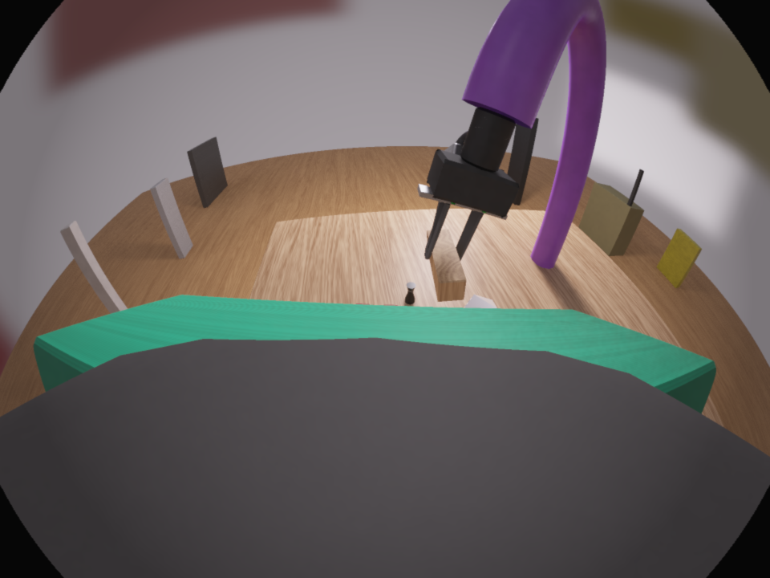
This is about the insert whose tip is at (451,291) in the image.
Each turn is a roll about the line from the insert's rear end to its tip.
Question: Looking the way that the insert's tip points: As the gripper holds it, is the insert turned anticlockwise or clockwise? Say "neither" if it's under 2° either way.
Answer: Clockwise

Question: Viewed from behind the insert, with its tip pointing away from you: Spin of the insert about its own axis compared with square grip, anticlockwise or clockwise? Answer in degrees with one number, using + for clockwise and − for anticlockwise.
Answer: 18.2

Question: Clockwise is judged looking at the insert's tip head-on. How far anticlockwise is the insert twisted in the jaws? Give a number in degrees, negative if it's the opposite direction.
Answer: 18.2

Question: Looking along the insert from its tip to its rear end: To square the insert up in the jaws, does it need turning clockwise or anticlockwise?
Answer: Clockwise

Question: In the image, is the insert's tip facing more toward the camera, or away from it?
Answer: Toward
